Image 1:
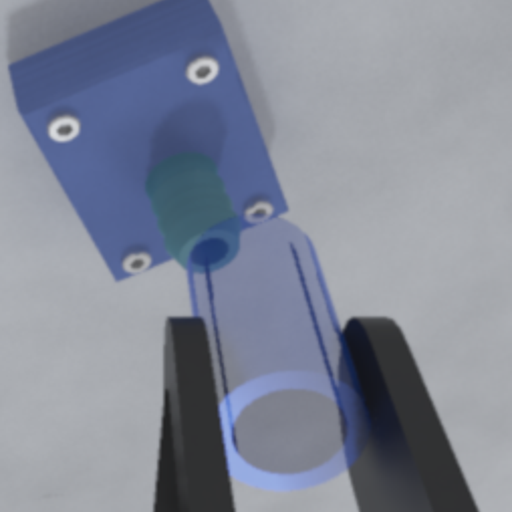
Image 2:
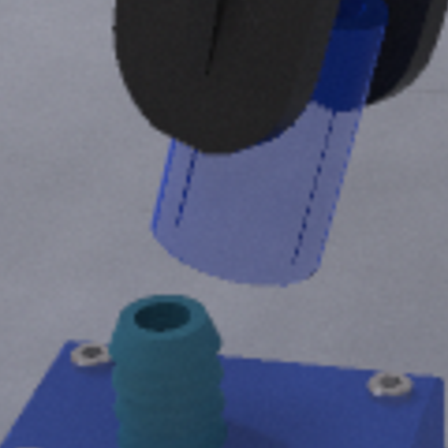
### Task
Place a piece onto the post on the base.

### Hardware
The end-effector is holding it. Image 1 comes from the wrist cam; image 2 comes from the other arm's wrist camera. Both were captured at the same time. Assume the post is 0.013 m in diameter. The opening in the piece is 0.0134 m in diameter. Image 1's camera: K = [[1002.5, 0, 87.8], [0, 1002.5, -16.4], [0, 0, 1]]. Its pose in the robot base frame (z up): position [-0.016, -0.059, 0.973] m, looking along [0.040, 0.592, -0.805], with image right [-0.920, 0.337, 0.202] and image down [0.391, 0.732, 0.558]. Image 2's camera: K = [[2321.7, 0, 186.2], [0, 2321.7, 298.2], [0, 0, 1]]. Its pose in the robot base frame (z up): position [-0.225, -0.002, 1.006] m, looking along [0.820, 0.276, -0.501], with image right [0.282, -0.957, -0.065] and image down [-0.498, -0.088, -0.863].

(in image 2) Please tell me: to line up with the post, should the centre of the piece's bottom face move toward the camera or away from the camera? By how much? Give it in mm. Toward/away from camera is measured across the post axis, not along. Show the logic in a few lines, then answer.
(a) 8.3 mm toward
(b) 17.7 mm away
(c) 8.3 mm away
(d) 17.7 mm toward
Image 2: leading end at (235,244), post at (162,316)
Image 1: leading end at (251,266), post at (209,252)
Let g be the gap along the axis, d the offset away from image 2's camera, and s the offset to the right in image 2
s ≈ 8.6 mm
In image 2 it looks 7.1 mm out along the axis: 0.86 g + 0.51 d - 0.01 s = 7.1
In image 1 it looks 4.8 mm across the axis (right is positive): -0.94 d - 0.35 s = 4.8
Solving: g = 13.3 mm, d = -8.3 mm
Answer: c
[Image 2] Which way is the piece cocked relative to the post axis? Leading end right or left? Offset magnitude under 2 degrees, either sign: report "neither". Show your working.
Leading end at (235,244)
10 mm back along its center line: (256,161)
If it were straight, that would be at (230,161)
The difference has a component of 26.4 px right
At about 9.48 px/mm, that's 26.4 / 9.48 = 2.8 mm
Its rear end leans asin(2.8 / 10) = 16° that way, so its leading end points left
Answer: left
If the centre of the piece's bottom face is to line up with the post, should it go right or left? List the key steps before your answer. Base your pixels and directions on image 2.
Leading end at (235,244), post at (162,316)
Gap along the axis ≈ 13.3 mm
Pushed straight on, it lands at (241,349)
Its miss has a component of 76.7 px right
Scale that way ≈ 8.92 px/mm
Offset = 76.7 / 8.92 = 8.6 mm
Answer: left
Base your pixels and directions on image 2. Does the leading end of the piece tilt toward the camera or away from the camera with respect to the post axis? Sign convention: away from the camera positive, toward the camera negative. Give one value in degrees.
-2
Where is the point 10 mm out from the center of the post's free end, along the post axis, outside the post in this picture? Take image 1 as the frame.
(229,303)
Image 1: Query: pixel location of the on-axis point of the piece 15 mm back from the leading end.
(269,343)
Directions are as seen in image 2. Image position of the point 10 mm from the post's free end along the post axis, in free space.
(156,239)
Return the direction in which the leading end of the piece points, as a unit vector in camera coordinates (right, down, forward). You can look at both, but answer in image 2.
[-0.21, 0.86, 0.45]
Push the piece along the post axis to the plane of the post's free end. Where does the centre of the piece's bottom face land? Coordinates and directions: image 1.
(222,198)
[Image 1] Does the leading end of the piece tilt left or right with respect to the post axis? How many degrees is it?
7 degrees right
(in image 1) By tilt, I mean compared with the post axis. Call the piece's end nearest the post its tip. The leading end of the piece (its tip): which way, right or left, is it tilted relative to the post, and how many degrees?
Right, 7°
